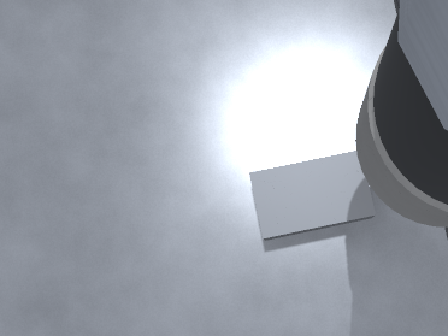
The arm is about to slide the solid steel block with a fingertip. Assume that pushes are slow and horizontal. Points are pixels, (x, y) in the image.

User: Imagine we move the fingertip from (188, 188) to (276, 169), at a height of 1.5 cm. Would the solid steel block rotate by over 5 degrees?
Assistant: Yes

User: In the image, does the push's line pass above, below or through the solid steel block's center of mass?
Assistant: Above it

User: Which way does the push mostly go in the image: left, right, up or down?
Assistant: right
